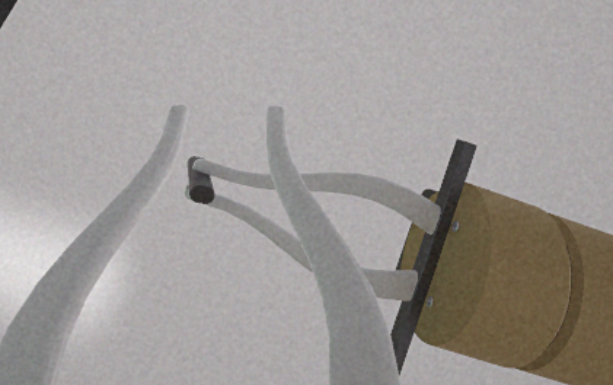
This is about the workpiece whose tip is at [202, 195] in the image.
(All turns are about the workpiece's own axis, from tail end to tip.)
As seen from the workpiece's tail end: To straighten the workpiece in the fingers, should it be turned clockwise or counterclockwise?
counterclockwise
